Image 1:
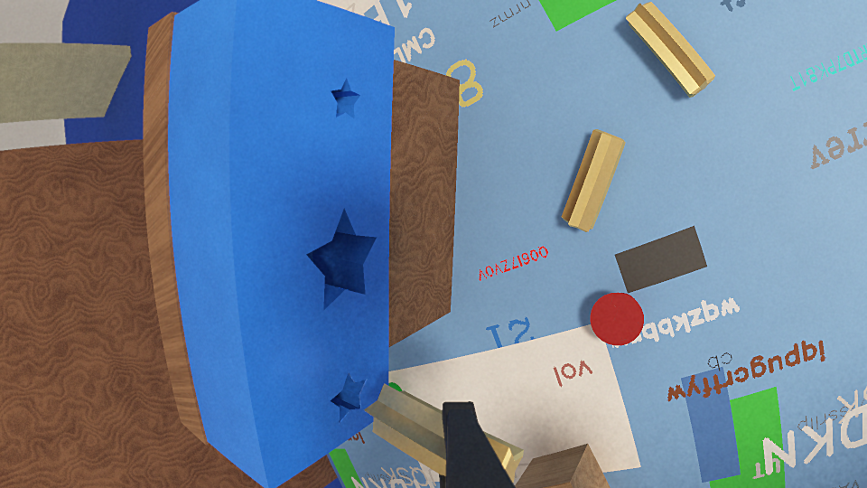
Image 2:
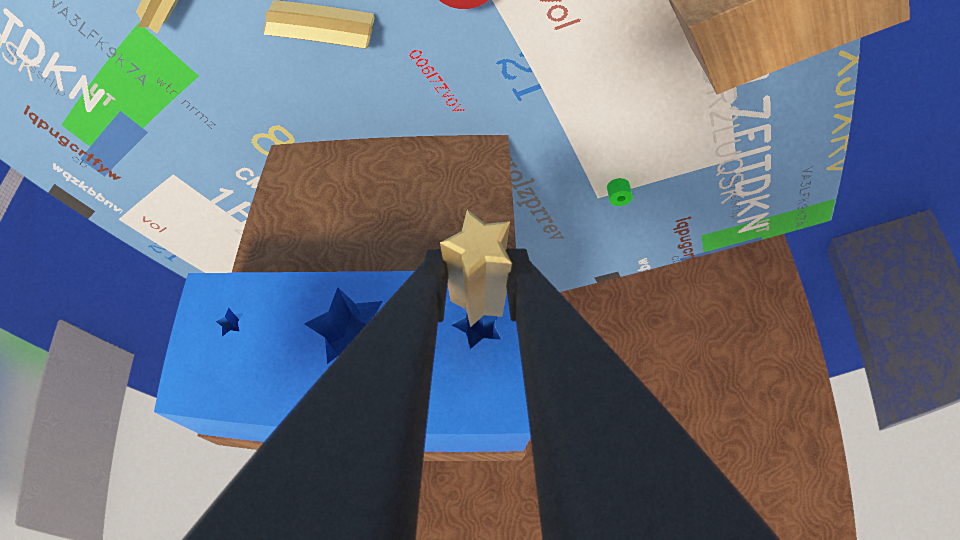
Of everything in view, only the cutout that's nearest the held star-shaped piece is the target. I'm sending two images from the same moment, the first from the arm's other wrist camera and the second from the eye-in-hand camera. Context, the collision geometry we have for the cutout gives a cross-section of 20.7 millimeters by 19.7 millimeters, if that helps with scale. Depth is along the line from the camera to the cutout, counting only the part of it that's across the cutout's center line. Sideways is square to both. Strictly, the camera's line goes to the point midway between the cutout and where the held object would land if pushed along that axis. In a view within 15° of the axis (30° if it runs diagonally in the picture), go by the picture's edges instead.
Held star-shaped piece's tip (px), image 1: (382, 406)
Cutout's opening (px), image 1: (349, 397)
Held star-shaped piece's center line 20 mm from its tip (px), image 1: (421, 428)
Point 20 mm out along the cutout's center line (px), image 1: (391, 415)
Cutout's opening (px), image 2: (478, 324)
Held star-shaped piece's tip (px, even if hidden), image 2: (478, 301)
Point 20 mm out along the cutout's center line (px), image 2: (478, 301)
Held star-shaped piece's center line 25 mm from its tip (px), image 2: (479, 279)
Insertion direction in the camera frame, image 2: [0.01, 0.51, 0.86]
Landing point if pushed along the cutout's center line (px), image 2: (479, 317)
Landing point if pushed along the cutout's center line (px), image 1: (355, 394)
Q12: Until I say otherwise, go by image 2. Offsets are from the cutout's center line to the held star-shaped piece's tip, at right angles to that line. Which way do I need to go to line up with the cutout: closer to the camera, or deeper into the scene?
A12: Closer to the camera.
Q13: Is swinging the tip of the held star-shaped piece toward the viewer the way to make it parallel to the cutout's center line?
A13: Yes
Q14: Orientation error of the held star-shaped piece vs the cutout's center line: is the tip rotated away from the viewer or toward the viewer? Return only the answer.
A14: Away
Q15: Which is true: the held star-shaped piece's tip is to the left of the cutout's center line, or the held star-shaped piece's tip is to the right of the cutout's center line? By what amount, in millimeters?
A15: 0.1 mm right
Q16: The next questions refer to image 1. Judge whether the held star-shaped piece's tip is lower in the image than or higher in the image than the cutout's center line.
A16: Higher
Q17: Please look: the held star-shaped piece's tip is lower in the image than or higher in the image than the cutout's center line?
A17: Higher
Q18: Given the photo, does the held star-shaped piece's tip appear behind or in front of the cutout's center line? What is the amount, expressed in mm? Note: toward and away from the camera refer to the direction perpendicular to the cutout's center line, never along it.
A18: 2.6 mm behind
